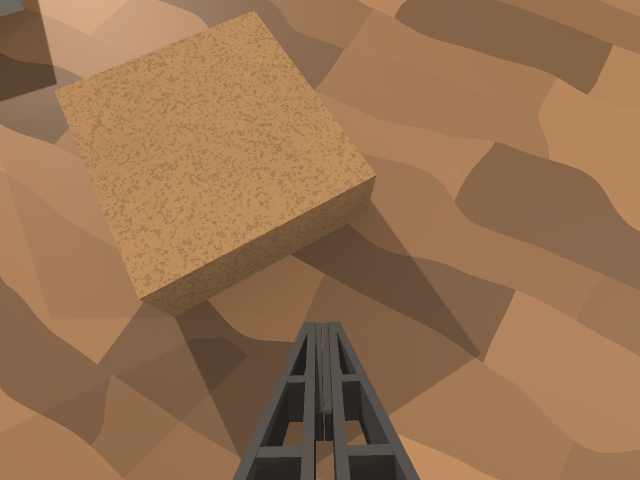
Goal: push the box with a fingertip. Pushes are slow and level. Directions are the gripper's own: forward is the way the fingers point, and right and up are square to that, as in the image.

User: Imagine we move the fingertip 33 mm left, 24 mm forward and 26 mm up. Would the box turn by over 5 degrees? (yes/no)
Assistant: yes
